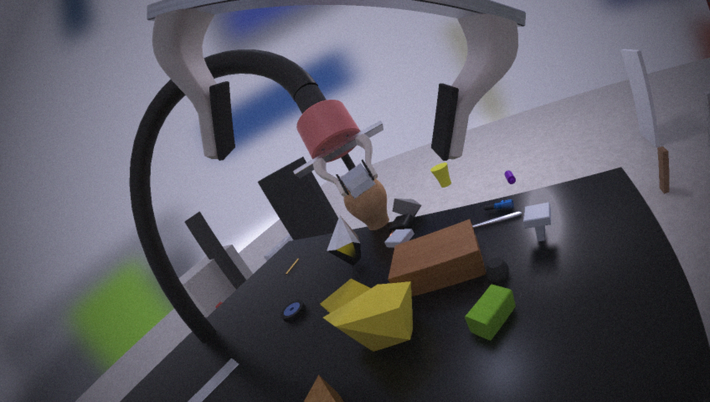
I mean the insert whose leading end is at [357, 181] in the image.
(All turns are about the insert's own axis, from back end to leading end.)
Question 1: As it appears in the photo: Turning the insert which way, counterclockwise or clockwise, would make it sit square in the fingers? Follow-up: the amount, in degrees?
clockwise, 5.6 degrees

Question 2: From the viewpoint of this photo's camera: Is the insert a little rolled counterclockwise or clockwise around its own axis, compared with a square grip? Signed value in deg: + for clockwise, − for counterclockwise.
-5.6
